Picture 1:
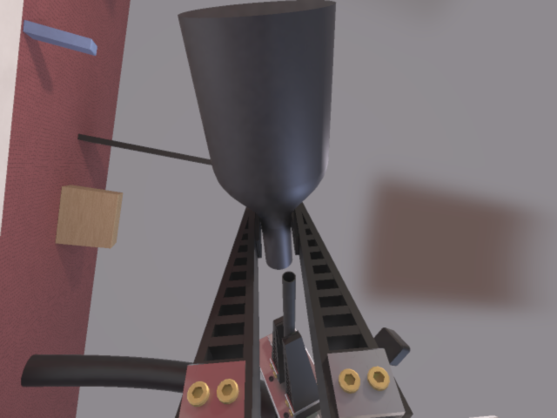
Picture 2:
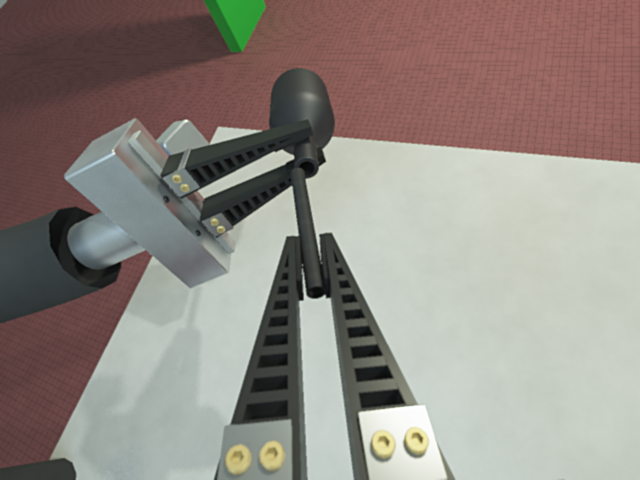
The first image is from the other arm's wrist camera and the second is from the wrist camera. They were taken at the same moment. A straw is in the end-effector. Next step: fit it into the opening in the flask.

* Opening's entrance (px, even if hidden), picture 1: (279, 259)
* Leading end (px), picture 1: (289, 276)
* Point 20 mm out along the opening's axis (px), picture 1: (281, 281)
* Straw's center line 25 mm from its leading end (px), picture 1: (289, 300)
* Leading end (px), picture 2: (297, 173)
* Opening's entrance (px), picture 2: (306, 168)
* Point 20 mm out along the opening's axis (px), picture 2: (308, 185)
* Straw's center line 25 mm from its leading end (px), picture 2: (301, 198)
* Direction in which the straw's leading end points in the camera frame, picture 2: [-0.13, -0.67, 0.73]
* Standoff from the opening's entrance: 10.6 mm
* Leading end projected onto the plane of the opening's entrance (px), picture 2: (297, 164)
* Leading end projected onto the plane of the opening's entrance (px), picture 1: (288, 264)

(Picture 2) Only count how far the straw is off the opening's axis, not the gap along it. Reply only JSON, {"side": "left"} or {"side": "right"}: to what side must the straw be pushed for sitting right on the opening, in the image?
{"side": "right"}

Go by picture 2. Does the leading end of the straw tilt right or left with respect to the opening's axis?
Left

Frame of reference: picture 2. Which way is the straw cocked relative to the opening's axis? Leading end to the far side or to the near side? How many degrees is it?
1° to the near side

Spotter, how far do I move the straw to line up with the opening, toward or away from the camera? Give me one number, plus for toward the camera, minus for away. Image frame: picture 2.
-3.0 mm

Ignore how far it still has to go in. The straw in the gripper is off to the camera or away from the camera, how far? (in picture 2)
To the camera, 3.0 mm.

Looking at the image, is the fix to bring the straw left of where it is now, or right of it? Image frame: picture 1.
The fix is to bring it left.

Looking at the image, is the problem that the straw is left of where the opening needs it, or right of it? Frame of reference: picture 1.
It's right of it.

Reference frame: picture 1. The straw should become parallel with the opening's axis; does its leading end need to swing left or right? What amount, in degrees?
2° left
